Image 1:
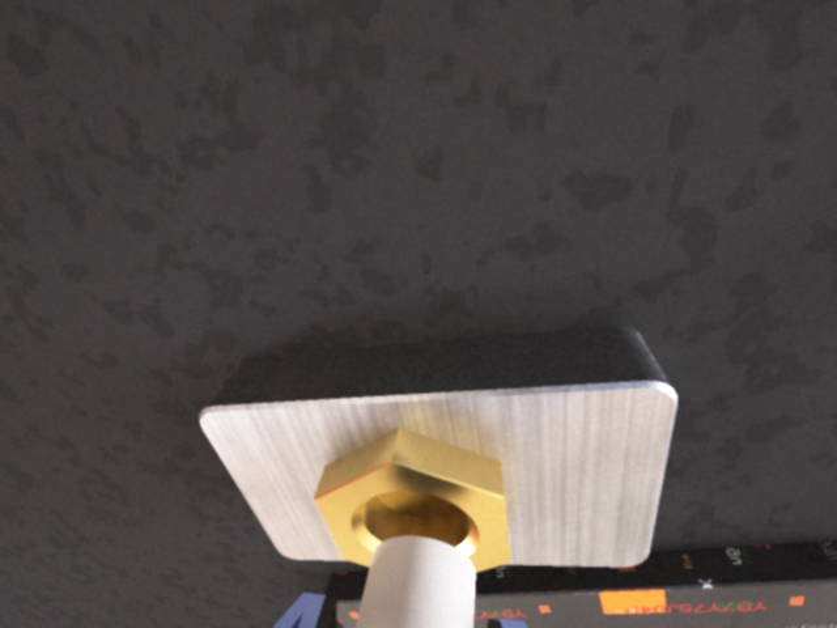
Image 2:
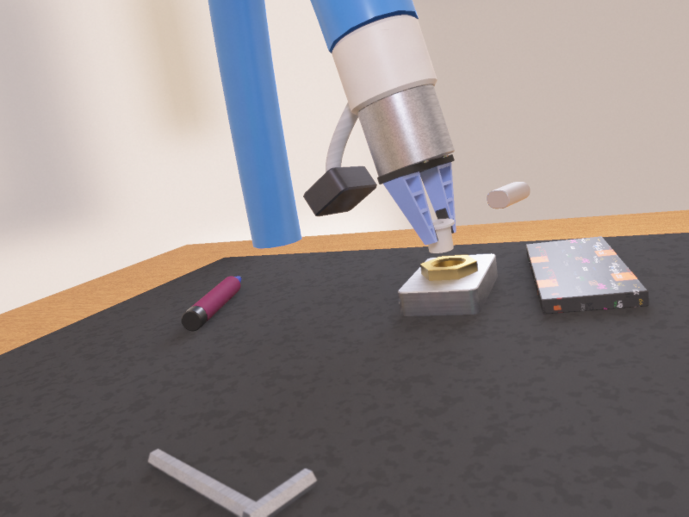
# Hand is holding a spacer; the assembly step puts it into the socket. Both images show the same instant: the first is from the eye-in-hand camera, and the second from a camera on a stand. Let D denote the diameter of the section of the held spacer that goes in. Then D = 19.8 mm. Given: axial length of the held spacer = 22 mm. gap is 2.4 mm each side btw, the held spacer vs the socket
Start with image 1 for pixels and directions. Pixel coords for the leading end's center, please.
(423, 566)
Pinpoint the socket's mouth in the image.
(414, 532)
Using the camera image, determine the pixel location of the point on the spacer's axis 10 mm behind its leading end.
(414, 625)
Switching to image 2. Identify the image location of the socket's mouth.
(448, 262)
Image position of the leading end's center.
(441, 249)
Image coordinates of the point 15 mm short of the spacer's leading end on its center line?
(438, 231)
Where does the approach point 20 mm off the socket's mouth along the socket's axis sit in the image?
(445, 238)
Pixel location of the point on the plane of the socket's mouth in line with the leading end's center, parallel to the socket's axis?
(442, 261)
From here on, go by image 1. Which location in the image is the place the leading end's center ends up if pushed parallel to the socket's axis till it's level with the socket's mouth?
(427, 517)
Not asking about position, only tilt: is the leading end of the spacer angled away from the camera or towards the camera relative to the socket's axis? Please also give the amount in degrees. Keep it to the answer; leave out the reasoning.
0°
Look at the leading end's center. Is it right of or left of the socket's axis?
right
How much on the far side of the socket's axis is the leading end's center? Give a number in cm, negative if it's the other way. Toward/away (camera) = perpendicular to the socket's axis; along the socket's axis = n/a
-0.6
